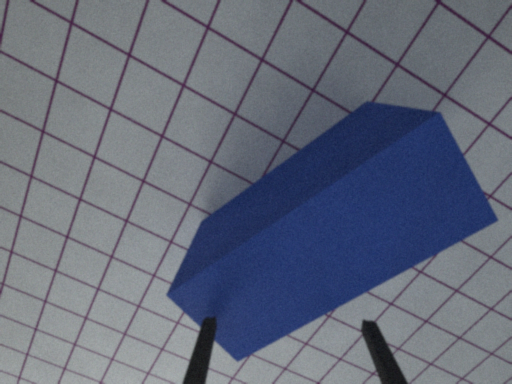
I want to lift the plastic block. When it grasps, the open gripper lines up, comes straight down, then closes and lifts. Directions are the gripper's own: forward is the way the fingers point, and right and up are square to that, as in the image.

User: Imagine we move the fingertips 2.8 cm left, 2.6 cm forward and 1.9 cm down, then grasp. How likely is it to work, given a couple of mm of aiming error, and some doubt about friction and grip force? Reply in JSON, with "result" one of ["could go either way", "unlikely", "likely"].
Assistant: {"result": "unlikely"}
